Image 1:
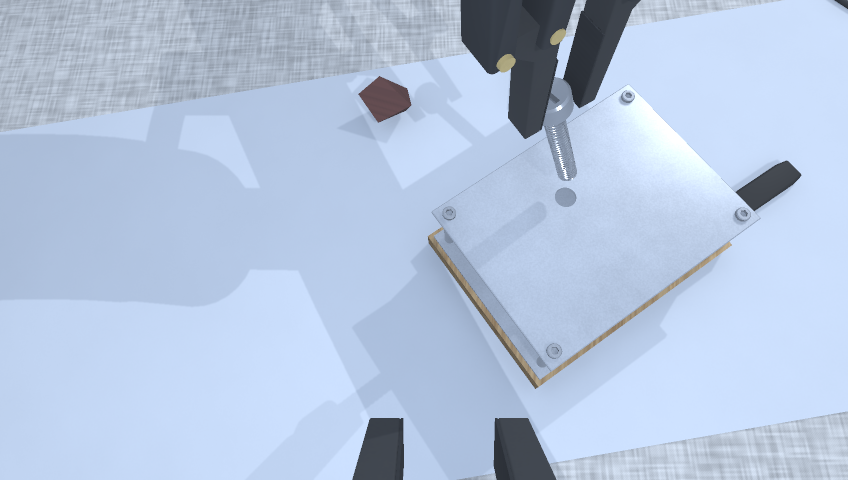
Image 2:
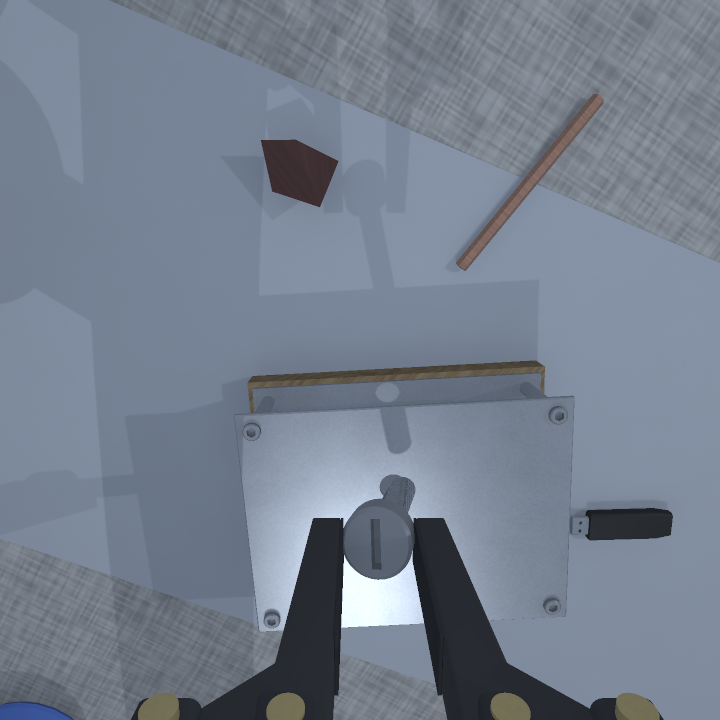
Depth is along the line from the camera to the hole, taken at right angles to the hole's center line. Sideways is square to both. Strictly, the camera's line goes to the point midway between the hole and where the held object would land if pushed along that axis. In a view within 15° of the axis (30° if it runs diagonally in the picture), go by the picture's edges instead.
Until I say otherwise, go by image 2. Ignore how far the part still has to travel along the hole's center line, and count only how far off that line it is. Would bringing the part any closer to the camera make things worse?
Yes

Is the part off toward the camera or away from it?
toward

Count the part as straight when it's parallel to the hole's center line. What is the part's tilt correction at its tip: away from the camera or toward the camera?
The tip needs 16° toward the camera.

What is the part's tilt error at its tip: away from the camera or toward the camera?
The tip is off by 16° away from the camera.

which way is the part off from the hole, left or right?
right

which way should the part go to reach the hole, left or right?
left

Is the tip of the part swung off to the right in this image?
Yes.
